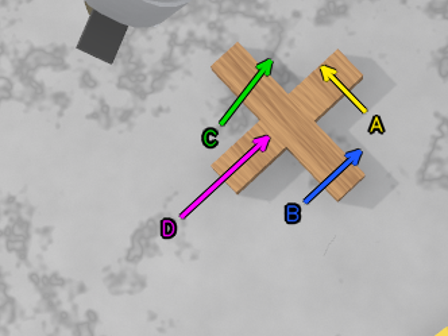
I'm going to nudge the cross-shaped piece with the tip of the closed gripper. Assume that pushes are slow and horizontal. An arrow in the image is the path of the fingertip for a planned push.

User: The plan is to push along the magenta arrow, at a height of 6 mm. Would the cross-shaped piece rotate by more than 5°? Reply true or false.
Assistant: false
